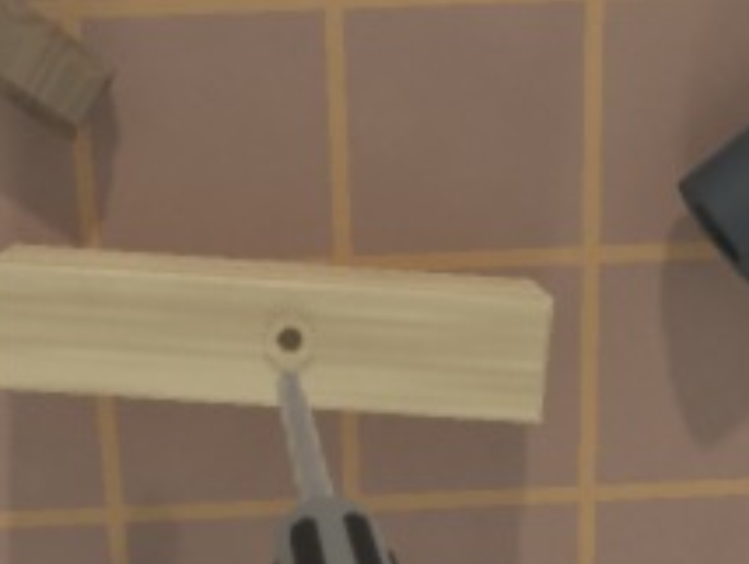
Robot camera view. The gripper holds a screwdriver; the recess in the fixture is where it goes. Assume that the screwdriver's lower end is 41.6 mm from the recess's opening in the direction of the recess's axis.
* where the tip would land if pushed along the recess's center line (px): (289, 339)
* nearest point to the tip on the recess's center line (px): (289, 383)
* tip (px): (288, 383)
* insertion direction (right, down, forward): [-0.04, -0.31, 0.95]
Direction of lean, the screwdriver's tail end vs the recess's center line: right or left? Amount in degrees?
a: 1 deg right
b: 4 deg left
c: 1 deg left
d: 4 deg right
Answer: d
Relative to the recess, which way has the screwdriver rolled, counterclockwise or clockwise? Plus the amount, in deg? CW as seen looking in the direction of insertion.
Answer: Unclear from this view: probably between 24 deg clockwise and 11 deg counterclockwise. A closer look or another angle would help.
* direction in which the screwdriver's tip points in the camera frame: [-0.10, -0.36, 0.93]
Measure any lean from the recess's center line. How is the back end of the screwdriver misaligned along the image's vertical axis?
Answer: Tilted down
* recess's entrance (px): (289, 340)
